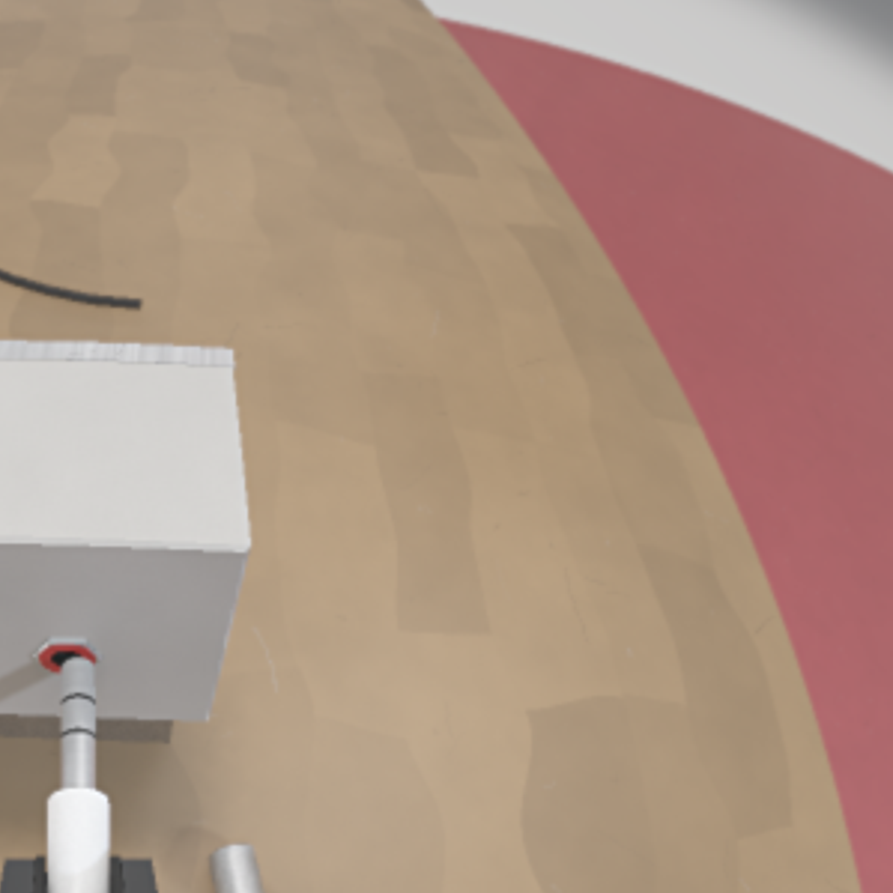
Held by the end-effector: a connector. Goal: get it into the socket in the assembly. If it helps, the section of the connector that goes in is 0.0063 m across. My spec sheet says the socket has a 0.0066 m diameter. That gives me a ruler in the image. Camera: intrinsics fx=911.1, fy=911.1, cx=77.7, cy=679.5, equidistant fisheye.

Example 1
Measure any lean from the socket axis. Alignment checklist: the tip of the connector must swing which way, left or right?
right
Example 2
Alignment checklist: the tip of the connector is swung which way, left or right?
left
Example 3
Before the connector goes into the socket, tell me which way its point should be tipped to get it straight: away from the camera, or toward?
Toward
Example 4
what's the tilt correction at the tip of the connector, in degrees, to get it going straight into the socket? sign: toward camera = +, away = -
+3°
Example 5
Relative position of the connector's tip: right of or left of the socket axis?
Right
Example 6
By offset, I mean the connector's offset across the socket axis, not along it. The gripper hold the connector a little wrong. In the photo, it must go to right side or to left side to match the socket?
Left side
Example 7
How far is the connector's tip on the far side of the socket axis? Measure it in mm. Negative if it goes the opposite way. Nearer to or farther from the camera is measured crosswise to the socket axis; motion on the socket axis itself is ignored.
-2
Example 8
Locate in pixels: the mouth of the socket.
[67, 659]
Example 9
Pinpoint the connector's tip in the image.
[78, 663]
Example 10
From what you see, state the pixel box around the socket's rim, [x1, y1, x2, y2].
[50, 650, 83, 668]
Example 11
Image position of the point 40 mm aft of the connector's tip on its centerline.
[78, 853]
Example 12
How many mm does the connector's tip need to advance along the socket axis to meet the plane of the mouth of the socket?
2 mm
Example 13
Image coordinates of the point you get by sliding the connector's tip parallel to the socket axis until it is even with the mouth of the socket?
[78, 655]
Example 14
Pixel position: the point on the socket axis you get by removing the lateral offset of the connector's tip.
[66, 667]
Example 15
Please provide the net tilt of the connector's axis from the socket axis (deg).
4°
